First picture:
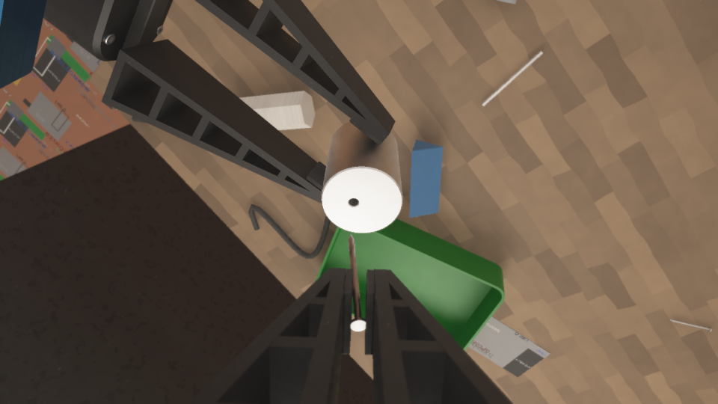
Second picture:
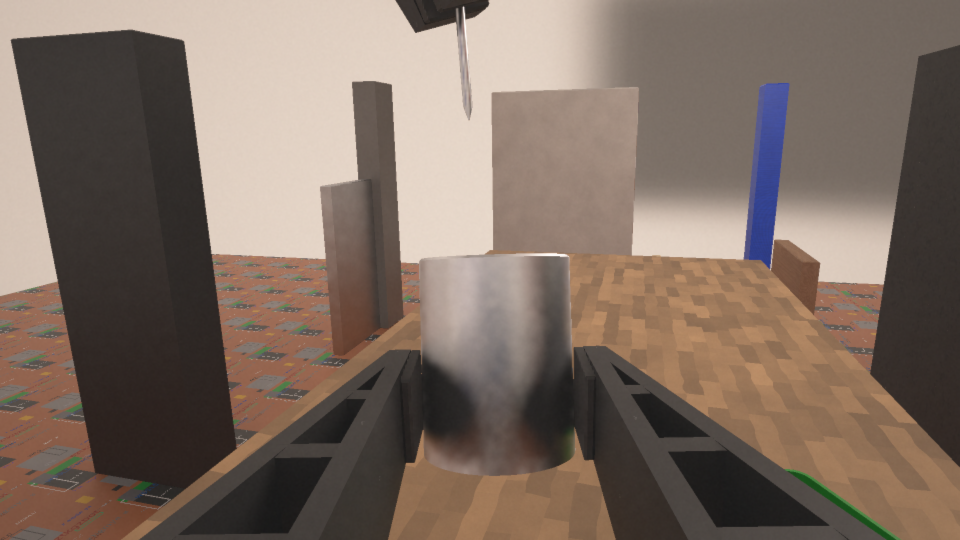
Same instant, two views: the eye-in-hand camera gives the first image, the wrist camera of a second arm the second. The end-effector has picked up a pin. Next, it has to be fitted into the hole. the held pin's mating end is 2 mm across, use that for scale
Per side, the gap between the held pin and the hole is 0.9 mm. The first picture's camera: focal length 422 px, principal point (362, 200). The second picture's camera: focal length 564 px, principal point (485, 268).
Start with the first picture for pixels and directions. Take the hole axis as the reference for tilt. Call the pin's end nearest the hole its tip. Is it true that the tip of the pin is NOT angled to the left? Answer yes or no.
no
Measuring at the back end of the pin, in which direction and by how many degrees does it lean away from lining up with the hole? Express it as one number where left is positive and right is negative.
-6°
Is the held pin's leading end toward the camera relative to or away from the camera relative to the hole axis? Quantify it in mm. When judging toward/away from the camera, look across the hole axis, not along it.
toward, 7.7 mm
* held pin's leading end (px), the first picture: (350, 234)
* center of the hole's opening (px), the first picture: (353, 202)
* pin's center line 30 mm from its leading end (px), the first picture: (357, 306)
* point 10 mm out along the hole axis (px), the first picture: (352, 218)
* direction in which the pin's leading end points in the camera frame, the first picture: [-0.08, -0.59, 0.81]
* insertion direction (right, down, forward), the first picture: [0.02, -0.59, 0.81]
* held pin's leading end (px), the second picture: (469, 120)
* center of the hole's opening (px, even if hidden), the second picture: (503, 256)
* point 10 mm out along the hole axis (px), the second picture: (502, 209)
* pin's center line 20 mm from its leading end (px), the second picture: (461, 27)
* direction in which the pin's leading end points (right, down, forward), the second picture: [0.08, 0.99, -0.10]
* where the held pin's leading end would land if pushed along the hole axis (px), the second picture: (472, 256)
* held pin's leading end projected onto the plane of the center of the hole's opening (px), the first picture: (353, 186)
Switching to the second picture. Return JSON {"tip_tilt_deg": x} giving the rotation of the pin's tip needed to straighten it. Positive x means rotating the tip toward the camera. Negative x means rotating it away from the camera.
{"tip_tilt_deg": -5}
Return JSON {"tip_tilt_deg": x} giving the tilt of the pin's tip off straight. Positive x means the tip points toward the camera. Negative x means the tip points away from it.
{"tip_tilt_deg": 5}
